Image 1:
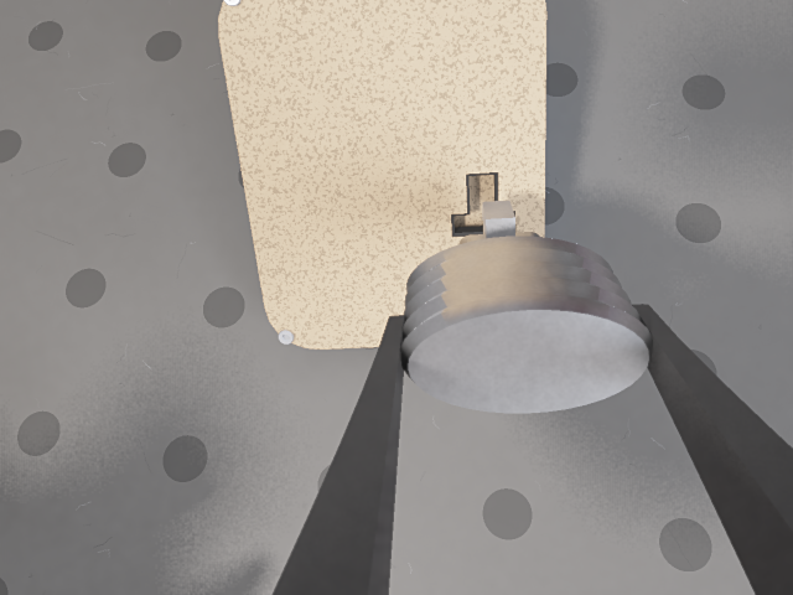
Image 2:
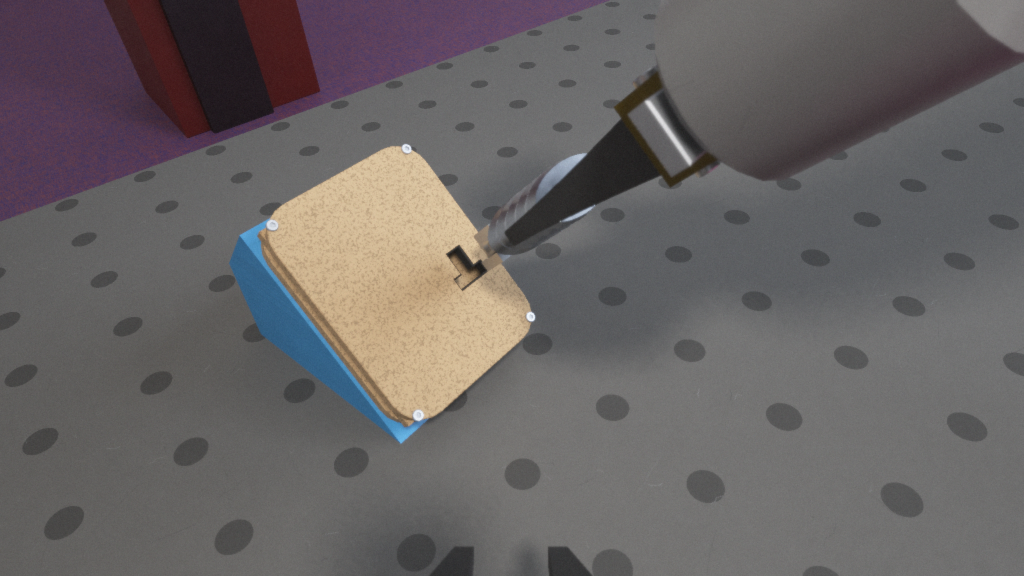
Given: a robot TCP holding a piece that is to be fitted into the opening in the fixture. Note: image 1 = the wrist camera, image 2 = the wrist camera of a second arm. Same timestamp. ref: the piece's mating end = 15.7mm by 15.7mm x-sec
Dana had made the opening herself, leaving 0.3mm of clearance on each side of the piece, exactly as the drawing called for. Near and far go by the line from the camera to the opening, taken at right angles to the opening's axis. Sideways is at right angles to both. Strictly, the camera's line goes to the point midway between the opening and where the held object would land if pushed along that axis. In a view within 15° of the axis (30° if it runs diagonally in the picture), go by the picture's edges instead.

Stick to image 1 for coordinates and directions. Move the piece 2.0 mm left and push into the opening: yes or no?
Yes. It's already straight, so go ahead.
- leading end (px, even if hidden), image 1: [496, 230]
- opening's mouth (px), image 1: [482, 204]
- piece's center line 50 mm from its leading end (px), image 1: [516, 319]
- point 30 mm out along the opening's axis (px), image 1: [490, 241]
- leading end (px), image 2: [488, 247]
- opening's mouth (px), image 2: [464, 265]
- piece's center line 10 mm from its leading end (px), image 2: [499, 240]
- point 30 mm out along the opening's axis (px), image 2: [494, 243]
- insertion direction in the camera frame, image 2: [-0.47, 0.26, 0.84]
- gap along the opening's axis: 21.9 mm
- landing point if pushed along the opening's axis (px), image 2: [467, 262]
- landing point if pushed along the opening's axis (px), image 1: [490, 204]
